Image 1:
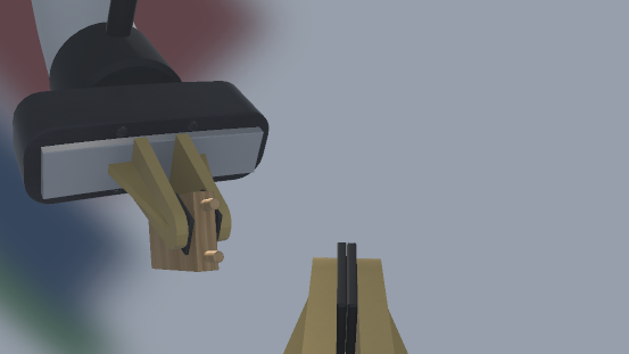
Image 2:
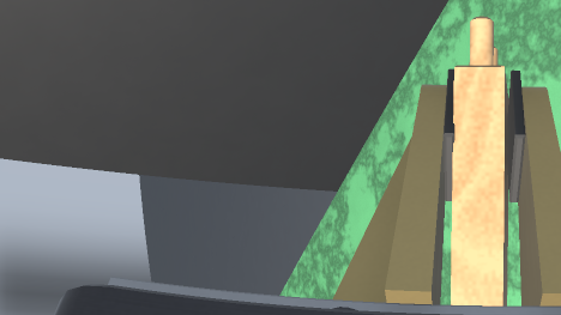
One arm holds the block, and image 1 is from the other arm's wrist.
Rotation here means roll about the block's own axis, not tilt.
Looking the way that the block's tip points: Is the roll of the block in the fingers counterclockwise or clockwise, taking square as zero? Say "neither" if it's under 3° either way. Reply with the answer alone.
Counterclockwise
